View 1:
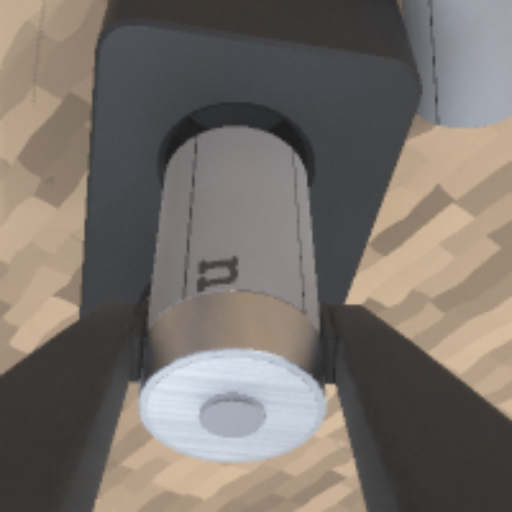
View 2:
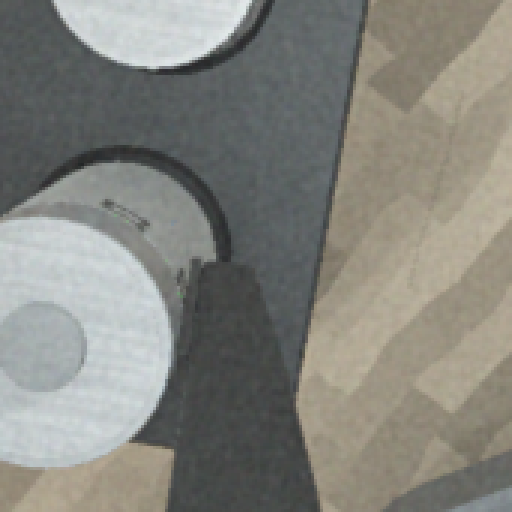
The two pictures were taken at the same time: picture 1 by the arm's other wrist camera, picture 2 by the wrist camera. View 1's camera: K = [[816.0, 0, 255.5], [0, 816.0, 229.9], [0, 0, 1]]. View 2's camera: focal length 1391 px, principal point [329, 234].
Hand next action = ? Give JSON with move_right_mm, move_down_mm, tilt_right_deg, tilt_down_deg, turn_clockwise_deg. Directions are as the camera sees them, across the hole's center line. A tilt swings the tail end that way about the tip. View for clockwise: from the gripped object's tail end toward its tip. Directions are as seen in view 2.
{"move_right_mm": 0.0, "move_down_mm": 0.0, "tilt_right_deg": 0, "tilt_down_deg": 0, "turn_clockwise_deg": 0}
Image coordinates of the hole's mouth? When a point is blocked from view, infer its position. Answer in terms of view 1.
[236, 169]
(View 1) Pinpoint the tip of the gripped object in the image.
[236, 184]
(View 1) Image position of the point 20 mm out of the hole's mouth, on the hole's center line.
[235, 241]
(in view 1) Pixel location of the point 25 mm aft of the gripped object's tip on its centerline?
[234, 281]
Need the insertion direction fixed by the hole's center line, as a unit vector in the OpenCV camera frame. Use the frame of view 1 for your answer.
[-0.01, -0.67, 0.75]
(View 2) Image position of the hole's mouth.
[125, 251]
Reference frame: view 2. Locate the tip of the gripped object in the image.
[119, 257]
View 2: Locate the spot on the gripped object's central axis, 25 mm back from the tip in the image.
[87, 294]
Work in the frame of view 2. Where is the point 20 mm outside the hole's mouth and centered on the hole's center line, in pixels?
[100, 279]
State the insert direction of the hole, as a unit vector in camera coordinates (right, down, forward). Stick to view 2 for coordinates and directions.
[0.01, -0.16, 0.99]
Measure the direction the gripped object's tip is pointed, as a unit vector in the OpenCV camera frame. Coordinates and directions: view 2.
[0.01, -0.16, 0.99]
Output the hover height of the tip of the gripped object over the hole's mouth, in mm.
4.5
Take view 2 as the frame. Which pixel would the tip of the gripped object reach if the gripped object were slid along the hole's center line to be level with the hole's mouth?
[124, 251]
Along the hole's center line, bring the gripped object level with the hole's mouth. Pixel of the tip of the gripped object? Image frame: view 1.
[236, 169]
